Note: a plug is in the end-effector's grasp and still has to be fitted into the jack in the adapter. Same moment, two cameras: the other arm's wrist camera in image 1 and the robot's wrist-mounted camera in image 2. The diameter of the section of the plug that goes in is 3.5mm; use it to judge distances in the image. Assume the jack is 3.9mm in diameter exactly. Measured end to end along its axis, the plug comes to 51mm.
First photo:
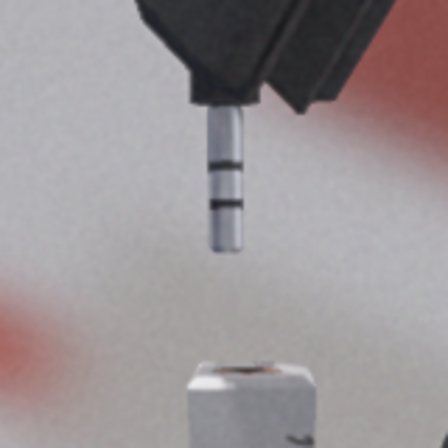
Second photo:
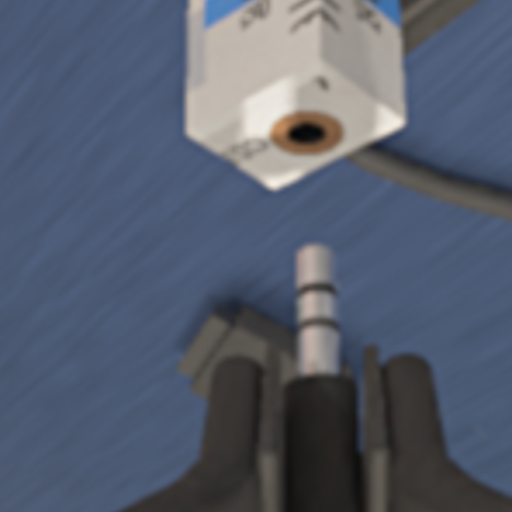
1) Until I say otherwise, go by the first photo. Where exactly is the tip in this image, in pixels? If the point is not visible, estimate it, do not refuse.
(226,253)
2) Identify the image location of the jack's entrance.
(247,370)
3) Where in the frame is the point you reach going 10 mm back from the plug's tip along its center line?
(225,147)
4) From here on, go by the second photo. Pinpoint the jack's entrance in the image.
(306,133)
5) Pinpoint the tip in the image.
(316,251)
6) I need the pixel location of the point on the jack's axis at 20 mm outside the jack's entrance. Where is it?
(310,322)
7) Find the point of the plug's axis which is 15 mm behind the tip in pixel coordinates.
(320,399)
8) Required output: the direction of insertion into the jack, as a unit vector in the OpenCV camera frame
[-0.02, -0.92, 0.40]
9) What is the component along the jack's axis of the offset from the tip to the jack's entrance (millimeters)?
11.5
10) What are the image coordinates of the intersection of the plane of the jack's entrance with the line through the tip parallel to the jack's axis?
(313,146)
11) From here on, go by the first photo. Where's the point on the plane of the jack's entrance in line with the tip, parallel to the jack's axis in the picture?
(227,369)
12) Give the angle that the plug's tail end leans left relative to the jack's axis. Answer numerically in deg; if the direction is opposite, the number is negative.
0
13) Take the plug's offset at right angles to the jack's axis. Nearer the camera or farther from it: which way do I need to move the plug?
Nearer the camera.
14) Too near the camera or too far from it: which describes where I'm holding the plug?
Too far from it.
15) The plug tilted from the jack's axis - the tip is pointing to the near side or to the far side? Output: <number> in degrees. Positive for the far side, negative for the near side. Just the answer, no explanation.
1
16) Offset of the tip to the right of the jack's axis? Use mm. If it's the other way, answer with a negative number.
-2.0
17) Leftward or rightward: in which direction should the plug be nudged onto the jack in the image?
Rightward
